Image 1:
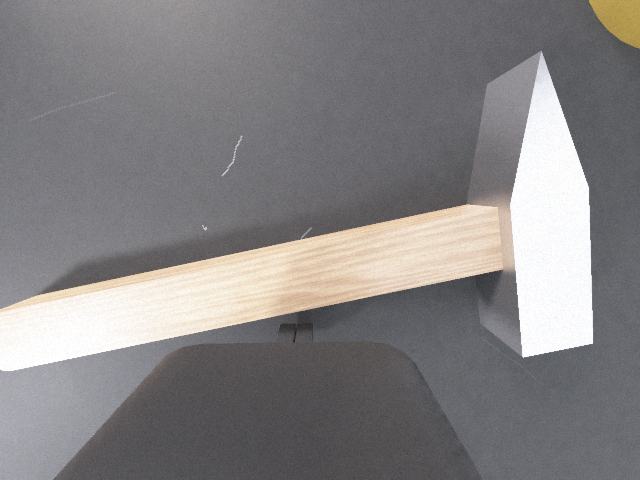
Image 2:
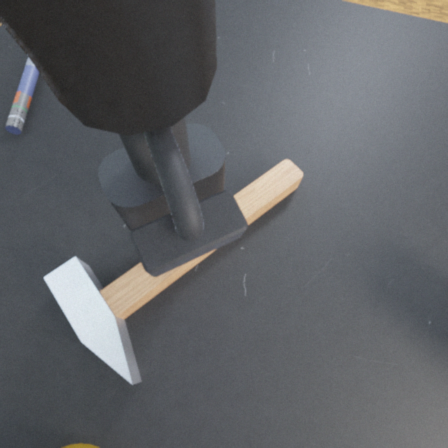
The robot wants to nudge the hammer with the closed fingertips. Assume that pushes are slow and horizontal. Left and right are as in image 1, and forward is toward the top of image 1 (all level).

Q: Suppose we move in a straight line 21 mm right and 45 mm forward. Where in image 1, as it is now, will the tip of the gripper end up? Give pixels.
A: (338, 249)

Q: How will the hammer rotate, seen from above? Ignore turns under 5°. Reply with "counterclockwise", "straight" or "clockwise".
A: clockwise

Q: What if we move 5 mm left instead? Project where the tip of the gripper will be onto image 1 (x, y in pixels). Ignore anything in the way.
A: (286, 334)

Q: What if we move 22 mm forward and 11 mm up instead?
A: (294, 302)

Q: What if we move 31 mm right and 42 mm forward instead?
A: (357, 256)

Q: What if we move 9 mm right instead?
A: (315, 334)

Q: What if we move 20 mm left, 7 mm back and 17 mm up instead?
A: (250, 367)

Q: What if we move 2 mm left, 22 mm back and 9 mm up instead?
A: (293, 383)

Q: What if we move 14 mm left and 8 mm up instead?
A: (266, 343)
